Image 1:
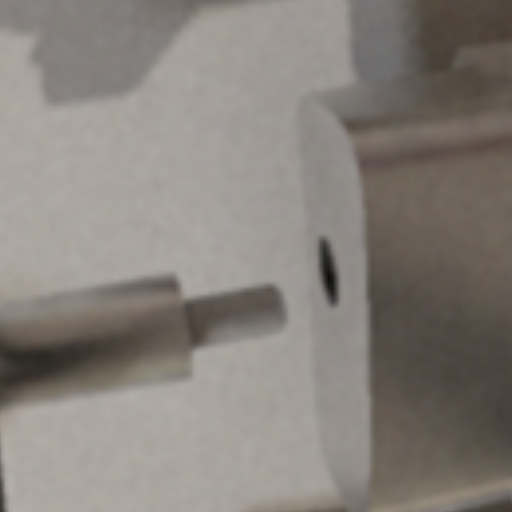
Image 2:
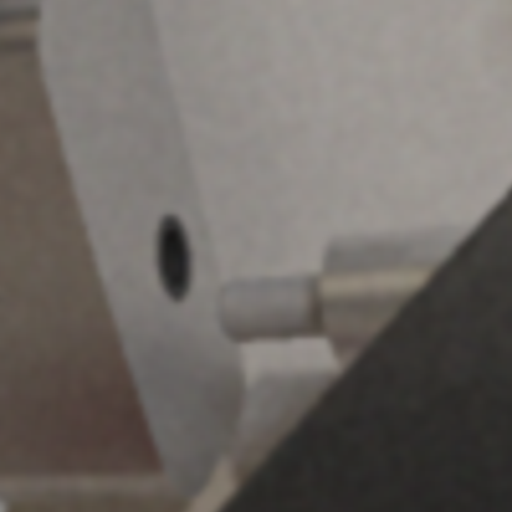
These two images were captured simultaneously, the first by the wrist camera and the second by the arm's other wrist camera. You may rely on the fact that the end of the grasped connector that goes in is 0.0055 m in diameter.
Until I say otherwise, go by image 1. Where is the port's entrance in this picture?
(328,272)
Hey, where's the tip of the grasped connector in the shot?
(282,307)
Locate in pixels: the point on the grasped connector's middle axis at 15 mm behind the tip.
(145,332)
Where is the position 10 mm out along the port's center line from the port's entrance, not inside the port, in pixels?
(245,287)
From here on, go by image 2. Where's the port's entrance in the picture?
(174,257)
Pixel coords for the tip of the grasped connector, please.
(225,311)
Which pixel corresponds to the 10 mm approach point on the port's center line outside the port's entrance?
(272,249)
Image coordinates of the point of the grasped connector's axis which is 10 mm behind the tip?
(332,304)
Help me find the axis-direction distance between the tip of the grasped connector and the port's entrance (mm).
7.9 mm
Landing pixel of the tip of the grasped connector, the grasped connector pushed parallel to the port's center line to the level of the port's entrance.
(144,317)
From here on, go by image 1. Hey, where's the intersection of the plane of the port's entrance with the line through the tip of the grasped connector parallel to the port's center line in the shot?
(351,294)
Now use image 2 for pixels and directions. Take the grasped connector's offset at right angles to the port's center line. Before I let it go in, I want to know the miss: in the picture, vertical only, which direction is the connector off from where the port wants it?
Down
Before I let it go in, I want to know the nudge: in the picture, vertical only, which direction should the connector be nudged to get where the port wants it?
Up
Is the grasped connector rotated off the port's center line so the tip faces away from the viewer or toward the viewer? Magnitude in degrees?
away, 1 deg
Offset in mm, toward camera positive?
7.7 mm
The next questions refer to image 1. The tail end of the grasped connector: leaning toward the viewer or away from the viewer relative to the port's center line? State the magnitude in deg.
toward, 1 deg
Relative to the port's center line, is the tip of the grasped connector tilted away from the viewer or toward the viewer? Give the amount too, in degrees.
away, 1 deg
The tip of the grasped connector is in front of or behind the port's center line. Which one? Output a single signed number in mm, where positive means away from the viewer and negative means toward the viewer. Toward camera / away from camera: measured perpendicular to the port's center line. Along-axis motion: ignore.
-8.9
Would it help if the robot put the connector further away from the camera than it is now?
Yes
